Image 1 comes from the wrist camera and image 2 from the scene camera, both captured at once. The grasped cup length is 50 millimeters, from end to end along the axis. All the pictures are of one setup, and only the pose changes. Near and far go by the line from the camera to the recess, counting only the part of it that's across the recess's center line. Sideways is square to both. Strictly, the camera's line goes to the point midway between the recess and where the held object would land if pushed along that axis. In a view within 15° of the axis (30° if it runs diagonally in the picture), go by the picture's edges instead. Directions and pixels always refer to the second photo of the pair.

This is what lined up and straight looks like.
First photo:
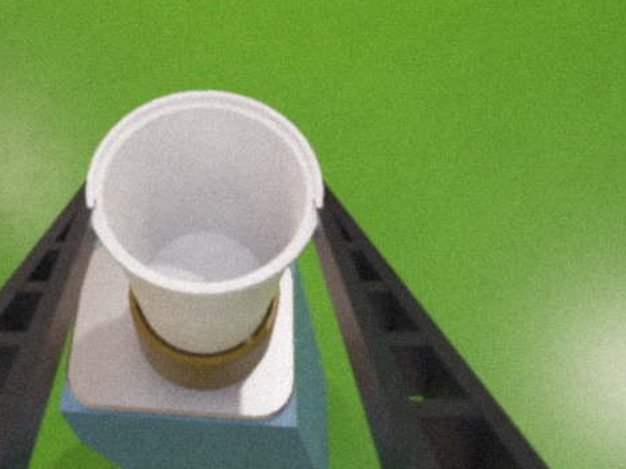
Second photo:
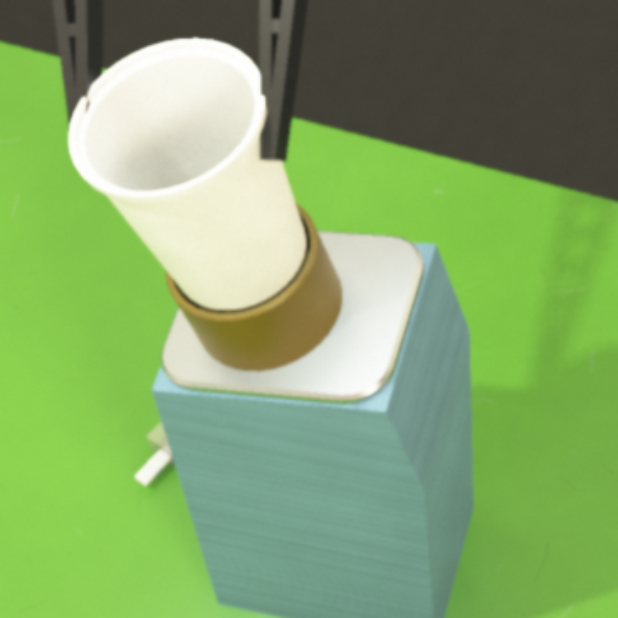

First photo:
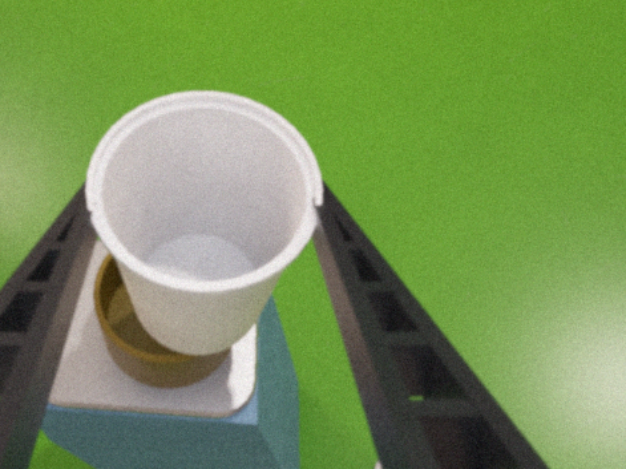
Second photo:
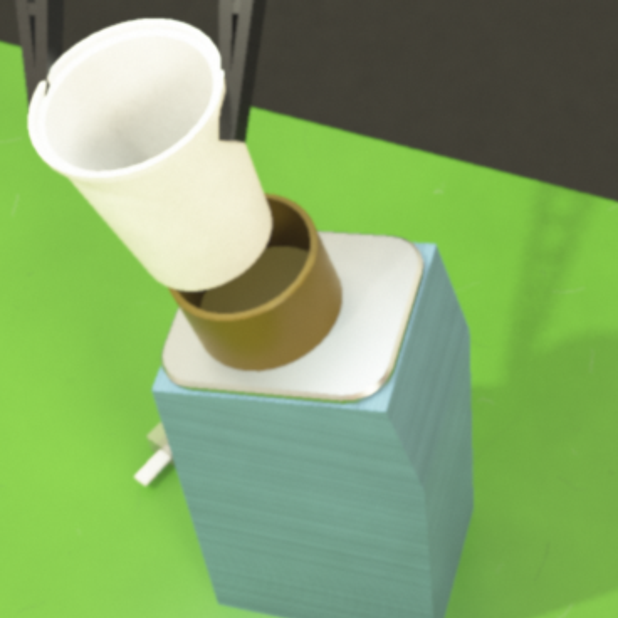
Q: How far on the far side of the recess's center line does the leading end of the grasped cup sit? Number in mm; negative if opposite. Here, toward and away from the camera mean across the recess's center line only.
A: 6.5
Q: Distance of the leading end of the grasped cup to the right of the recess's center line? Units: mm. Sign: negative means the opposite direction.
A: -4.8
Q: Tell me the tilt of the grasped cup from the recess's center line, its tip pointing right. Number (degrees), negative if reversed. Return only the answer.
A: 1
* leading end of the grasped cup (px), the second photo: [206, 235]
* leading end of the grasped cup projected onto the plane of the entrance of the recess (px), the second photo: [212, 246]

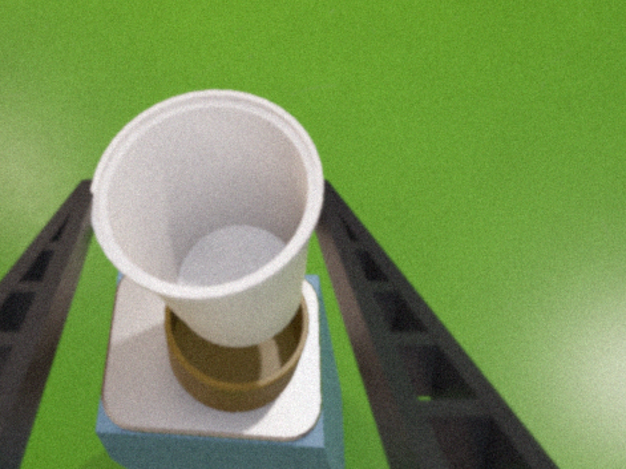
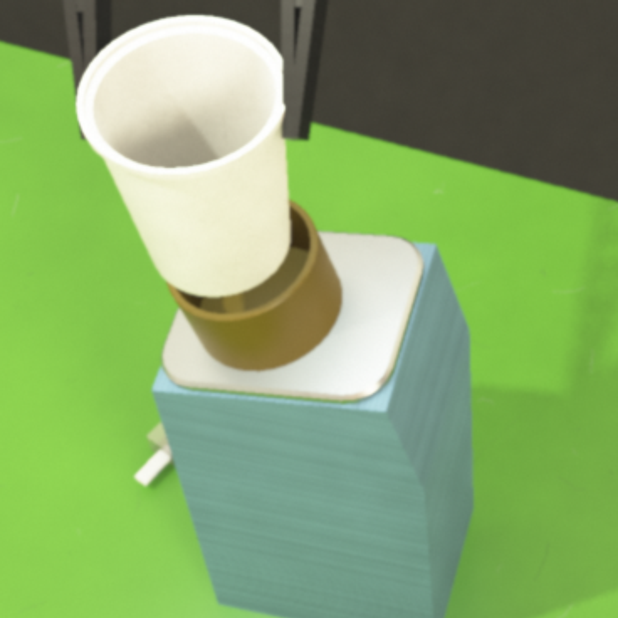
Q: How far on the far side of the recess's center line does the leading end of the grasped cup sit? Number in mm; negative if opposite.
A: -3.5
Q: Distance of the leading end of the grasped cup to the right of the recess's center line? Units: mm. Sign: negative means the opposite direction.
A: -2.5
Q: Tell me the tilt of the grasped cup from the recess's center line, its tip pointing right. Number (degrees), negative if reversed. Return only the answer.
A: -9
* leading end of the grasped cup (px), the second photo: [220, 240]
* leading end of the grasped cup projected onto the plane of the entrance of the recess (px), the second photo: [236, 269]
